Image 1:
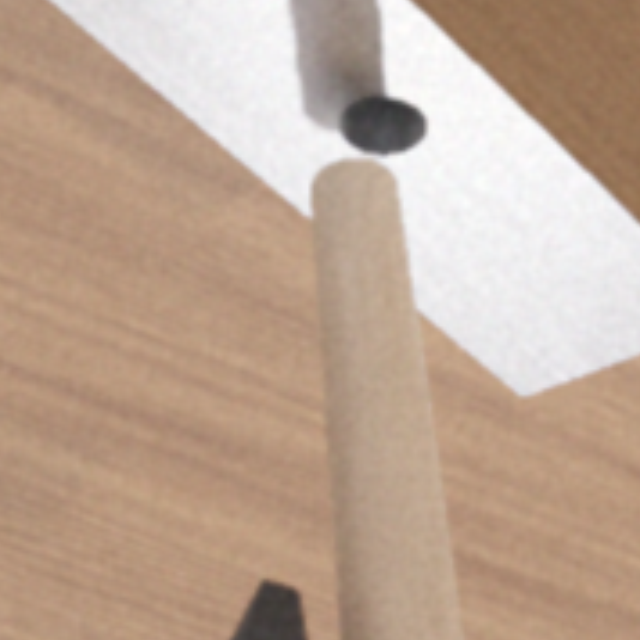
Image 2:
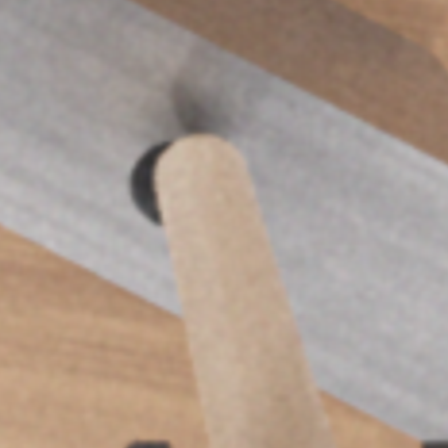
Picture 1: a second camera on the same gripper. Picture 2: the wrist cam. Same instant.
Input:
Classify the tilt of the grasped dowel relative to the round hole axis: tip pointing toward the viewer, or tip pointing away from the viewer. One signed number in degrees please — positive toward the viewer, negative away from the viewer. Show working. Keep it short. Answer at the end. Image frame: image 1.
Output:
Tip at (354, 190)
30 mm back along its center line: (391, 546)
If it were straight, that would be at (365, 581)
The difference has a component of 31.3 px toward the viewer
At about 8.75 px/mm, that's 31.3 / 8.75 = 3.6 mm
Its back end leans asin(3.6 / 30) = 7° that way, so its tip points away from the viewer
Answer: -7
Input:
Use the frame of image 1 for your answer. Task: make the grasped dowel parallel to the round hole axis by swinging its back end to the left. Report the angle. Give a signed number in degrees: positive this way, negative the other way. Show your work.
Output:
Tip at (354, 190)
30 mm back along its center line: (391, 546)
If it were straight, that would be at (365, 581)
The difference has a component of 27.4 px to the right
At about 17.42 px/mm, that's 27.4 / 17.42 = 1.6 mm
Its back end leans asin(1.6 / 30) = 3° that way, so its tip points to the left
Answer: 3
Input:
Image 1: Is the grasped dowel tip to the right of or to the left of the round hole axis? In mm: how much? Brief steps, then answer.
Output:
Tip at (354, 190), round hole at (383, 126)
Gap along the axis ≈ 4.8 mm
Pushed straight in, it lands at (353, 141)
Its miss has a component of 31.2 px to the left
Scale that way ≈ 13.44 px/mm
Offset = 31.2 / 13.44 = 2.3 mm
Answer: Left, 2.3 mm
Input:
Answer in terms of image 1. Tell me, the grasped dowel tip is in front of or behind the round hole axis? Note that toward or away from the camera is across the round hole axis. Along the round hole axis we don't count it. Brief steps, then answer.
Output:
Image 1: tip at (354, 190), round hole at (383, 126)
Image 2: tip at (201, 177), round hole at (174, 184)
Let g be the gap along the axis, d the offset away from image 1's camera, and s the offset to the right in image 1
s ≈ -2.3 mm
In image 1 it looks 4.6 mm out along the axis: 0.73 g + 0.68 d + 0.01 s = 4.6
In image 2 it looks 0.0 mm out along the axis: 0.37 g - 0.91 d + 0.17 s = 0.0
Solving: g = 4.9 mm, d = 1.6 mm
Answer: Behind
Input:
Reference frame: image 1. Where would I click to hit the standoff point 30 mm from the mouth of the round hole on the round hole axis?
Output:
(401, 493)
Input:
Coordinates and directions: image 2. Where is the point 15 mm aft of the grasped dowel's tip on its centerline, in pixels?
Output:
(231, 293)
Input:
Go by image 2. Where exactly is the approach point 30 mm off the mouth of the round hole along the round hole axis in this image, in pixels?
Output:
(231, 379)
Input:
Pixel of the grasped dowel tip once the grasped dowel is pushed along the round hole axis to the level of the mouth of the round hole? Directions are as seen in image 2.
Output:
(193, 153)
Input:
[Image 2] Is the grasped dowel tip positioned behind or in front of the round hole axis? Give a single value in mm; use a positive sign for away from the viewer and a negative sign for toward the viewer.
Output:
-1.9
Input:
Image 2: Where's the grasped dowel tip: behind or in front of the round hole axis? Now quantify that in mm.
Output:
In front, 1.9 mm
